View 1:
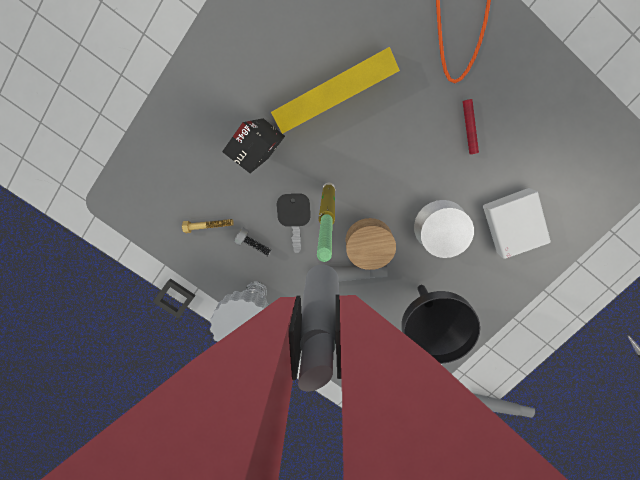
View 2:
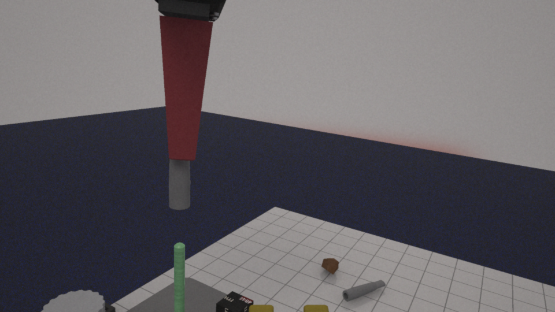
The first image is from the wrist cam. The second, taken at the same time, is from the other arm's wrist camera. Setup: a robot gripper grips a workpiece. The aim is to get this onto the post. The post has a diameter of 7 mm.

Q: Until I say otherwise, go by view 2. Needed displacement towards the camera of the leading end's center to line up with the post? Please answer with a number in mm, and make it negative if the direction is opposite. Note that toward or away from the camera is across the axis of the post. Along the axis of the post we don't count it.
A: 0
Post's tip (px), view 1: [324, 255]
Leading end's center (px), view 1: [322, 279]
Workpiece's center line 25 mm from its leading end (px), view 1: [320, 309]
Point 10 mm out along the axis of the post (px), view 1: [323, 263]
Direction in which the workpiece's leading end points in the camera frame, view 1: [0.03, -0.32, 0.95]
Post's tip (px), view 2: [179, 244]
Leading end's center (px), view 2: [179, 206]
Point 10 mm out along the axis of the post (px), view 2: [179, 230]
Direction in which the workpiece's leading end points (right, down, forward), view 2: [-0.06, 0.96, 0.26]
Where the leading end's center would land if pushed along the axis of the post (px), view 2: [179, 243]
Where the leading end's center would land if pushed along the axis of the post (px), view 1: [324, 255]
